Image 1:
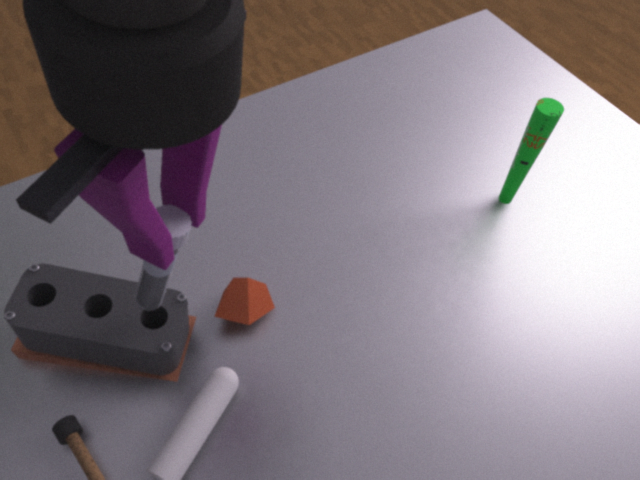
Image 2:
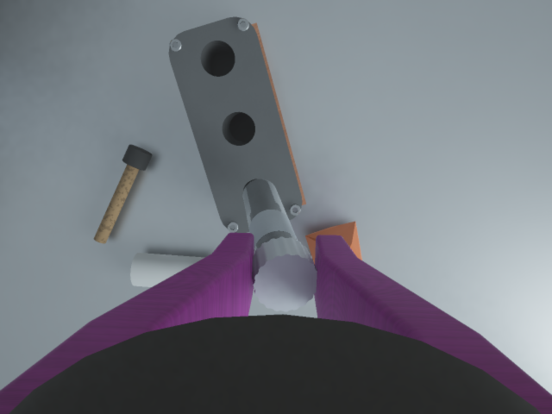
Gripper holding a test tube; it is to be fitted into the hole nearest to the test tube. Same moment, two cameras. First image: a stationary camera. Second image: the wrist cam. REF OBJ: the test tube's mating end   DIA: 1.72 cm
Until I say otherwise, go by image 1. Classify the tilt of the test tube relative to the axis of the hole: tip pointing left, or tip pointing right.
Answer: Left
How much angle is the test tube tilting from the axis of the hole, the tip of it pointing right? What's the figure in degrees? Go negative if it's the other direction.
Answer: -12.5
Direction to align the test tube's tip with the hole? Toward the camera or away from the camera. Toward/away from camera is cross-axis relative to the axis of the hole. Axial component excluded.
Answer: Toward
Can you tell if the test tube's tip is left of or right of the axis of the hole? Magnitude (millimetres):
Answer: Left, 2 mm
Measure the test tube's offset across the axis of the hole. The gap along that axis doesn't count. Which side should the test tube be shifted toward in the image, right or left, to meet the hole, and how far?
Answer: Right, 2 mm
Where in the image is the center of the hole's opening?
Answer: (154,317)
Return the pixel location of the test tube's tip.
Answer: (148,299)
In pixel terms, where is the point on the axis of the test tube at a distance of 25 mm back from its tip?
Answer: (154,279)
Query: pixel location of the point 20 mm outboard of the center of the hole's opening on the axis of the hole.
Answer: (151,303)
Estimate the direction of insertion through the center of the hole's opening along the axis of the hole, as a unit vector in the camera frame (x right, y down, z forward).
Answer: [-0.17, 0.55, 0.82]
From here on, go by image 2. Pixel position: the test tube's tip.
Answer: (259,194)
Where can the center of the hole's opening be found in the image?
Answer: (258,194)
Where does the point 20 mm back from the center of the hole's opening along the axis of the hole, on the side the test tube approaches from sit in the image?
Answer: (256,201)
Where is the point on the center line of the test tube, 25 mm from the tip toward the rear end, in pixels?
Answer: (265,213)
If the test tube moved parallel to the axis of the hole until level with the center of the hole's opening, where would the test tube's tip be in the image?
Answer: (261,188)
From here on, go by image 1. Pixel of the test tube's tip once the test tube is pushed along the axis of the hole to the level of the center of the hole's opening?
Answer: (150,312)
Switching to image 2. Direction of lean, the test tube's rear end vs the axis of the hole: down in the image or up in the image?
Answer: Down
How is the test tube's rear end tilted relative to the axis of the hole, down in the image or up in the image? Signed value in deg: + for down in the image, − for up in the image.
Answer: 9.8
